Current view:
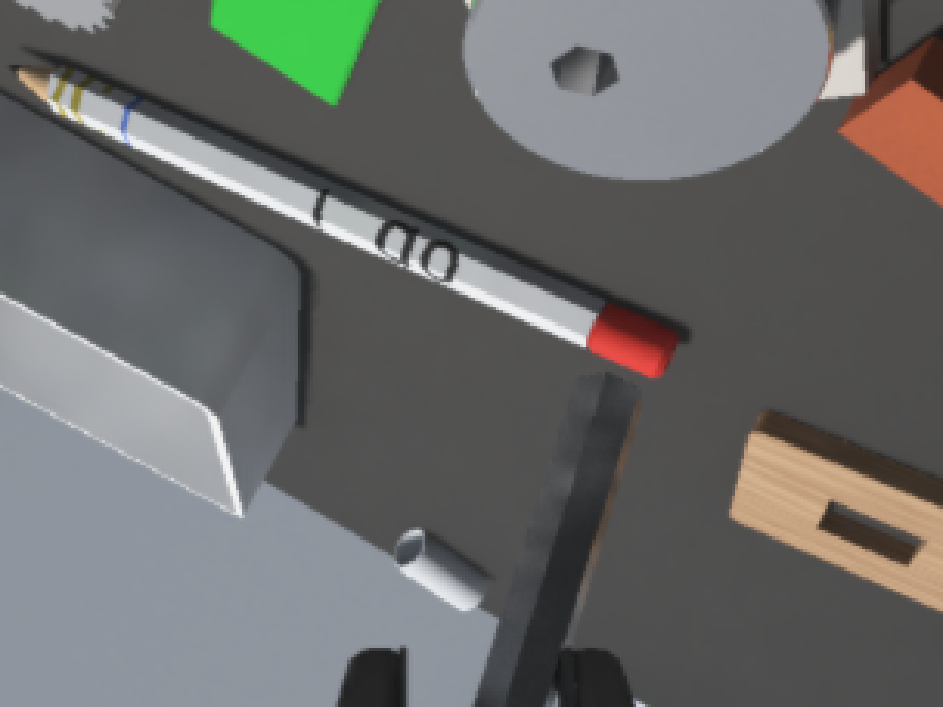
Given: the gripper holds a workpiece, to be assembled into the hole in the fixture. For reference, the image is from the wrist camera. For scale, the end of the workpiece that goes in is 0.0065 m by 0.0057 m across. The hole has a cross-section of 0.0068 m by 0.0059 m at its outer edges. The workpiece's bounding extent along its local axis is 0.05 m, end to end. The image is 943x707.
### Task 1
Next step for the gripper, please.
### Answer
Swing the workpiece's tail end 8° to the right and 4° away from the viewer, pivoting on its tip. Twist it 7° anticlockwise, as seen from its tail end. Move the workpiece 6.4 mm to the left and 0.8 mm toward the viewer. Then slide it straight in.
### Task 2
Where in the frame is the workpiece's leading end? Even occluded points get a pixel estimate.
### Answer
(610, 390)
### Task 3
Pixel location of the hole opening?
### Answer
(584, 71)
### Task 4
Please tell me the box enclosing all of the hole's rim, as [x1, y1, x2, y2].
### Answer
[550, 46, 619, 95]
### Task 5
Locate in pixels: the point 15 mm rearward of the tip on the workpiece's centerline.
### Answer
(563, 542)
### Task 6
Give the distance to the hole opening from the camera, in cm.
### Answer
12.6 cm
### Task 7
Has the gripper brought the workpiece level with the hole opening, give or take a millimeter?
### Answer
No
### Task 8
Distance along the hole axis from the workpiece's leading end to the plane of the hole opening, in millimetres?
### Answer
30.9 mm
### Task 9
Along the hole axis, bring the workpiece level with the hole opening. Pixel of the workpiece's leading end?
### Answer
(653, 83)
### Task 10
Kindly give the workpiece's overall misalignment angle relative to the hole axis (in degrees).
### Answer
9
